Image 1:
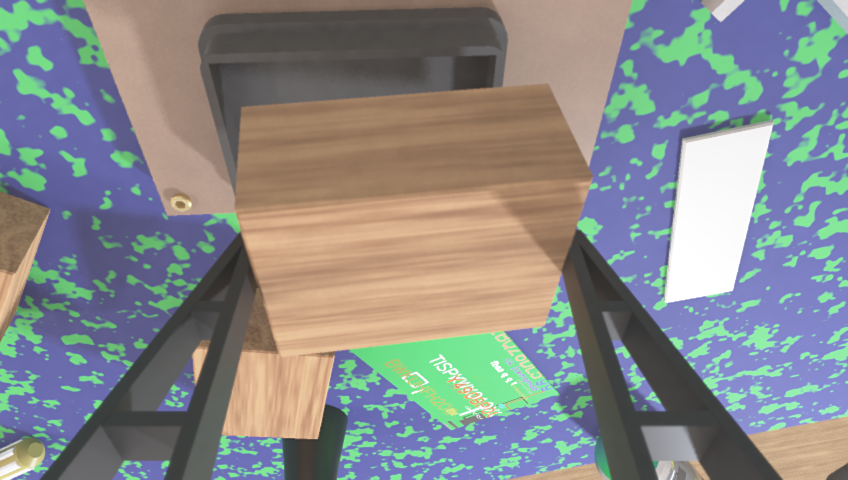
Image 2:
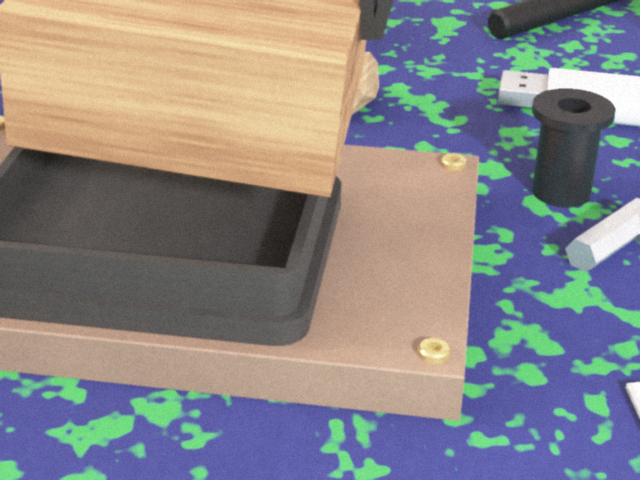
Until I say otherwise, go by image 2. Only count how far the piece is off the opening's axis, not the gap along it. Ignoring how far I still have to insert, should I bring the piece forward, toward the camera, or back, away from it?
I should bring it forward.
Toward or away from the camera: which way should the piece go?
Toward the camera
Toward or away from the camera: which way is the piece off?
Away from the camera
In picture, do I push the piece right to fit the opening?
No
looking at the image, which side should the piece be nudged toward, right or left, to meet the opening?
left
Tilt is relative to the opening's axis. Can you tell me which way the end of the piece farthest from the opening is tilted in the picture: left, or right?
Right
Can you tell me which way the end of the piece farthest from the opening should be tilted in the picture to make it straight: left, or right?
Left
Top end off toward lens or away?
toward
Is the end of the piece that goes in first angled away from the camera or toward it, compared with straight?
away
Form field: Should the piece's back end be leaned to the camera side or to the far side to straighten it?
The back end should be leaned 6° to the far side.
